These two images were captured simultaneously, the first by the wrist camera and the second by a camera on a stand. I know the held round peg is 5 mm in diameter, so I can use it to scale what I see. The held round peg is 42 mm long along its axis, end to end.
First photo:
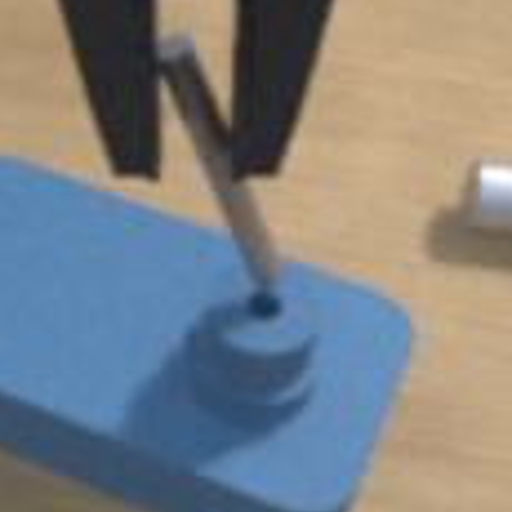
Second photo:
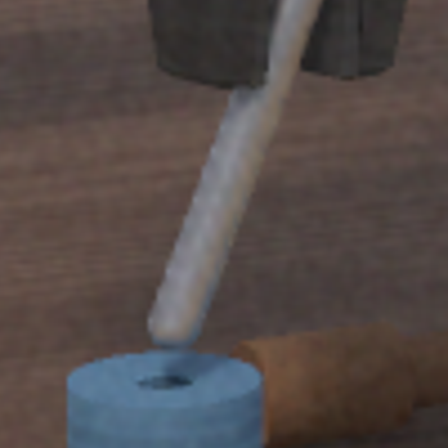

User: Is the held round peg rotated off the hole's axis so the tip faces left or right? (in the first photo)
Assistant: right
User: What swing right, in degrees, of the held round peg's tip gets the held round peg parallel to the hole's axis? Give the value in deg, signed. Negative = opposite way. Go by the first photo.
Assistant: -24.0
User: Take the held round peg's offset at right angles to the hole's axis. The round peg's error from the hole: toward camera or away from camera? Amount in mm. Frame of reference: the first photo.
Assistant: Away from camera, 2 mm.
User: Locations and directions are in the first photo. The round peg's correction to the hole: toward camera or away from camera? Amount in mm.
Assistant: Toward camera, 2 mm.
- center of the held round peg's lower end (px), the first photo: (271, 282)
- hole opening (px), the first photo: (263, 304)
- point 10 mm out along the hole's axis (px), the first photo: (273, 259)
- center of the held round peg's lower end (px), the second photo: (165, 349)
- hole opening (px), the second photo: (164, 379)
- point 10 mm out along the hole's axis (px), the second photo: (163, 277)
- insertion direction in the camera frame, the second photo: [-0.01, 0.99, 0.17]
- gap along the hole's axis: 3 mm
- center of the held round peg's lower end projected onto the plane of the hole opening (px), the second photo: (165, 384)
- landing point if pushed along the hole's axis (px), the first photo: (268, 297)
